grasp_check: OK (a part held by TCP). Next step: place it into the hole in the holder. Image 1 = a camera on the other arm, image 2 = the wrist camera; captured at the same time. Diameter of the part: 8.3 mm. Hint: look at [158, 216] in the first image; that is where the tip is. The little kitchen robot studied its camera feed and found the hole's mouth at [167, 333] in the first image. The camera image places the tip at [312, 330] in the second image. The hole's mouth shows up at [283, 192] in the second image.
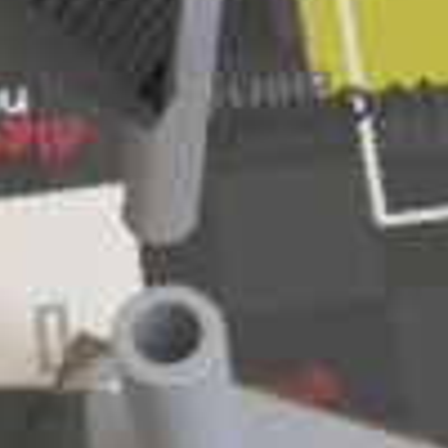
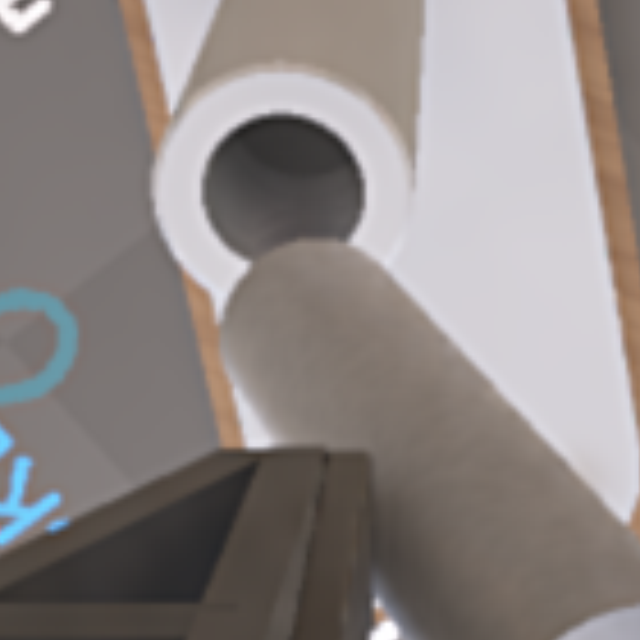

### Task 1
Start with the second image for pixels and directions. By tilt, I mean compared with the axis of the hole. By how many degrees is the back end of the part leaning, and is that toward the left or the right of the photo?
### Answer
17°, toward the right.
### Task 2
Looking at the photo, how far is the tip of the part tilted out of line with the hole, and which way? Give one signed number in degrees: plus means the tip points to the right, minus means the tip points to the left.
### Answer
-17°
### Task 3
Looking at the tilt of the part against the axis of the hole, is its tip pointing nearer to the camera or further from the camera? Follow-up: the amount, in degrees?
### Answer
further, 4 degrees
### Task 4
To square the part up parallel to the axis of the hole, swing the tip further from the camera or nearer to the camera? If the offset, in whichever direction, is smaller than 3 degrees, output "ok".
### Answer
nearer
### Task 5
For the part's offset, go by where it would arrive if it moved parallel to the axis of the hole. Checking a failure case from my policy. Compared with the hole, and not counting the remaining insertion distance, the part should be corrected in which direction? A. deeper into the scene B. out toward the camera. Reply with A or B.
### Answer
A
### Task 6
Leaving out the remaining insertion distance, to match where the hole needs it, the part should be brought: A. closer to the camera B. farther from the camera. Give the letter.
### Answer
B
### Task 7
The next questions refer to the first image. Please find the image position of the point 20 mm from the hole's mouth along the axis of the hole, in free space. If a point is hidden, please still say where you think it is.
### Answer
[152, 251]
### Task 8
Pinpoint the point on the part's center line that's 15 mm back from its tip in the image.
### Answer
[168, 117]
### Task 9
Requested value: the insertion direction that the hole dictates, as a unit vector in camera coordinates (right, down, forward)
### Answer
[-0.01, 0.44, 0.90]
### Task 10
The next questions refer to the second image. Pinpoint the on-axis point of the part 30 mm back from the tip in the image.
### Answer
[535, 611]
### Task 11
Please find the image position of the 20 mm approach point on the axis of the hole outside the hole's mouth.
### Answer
[254, 318]
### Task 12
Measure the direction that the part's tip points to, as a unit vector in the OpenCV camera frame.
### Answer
[-0.32, -0.34, 0.88]
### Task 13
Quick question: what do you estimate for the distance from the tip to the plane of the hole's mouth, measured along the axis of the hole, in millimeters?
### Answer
23.2 mm
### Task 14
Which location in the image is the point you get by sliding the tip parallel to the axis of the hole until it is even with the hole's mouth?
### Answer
[336, 182]
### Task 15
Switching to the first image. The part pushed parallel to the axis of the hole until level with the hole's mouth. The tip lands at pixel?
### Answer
[175, 313]
